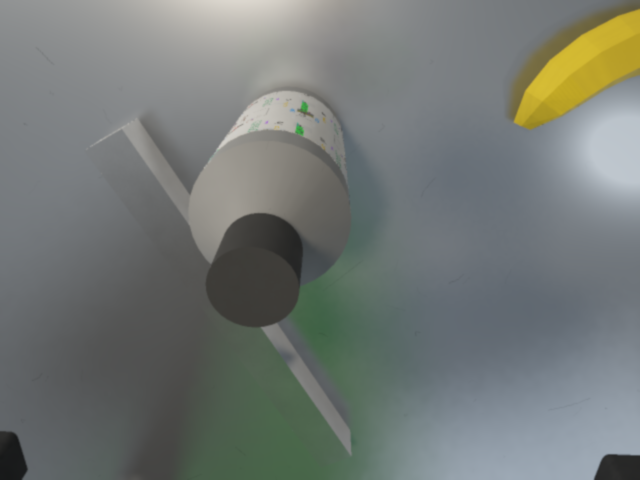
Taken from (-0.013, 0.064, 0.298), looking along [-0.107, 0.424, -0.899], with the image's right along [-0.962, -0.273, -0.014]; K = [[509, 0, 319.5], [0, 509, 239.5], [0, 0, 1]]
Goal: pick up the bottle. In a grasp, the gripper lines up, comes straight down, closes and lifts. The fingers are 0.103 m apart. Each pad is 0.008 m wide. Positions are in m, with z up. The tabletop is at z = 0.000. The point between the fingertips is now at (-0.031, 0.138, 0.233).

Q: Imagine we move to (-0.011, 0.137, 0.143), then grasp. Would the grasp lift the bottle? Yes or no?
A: Yes

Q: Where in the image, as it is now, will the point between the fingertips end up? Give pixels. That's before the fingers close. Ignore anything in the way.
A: (261, 223)

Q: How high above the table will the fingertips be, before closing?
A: 0.143 m
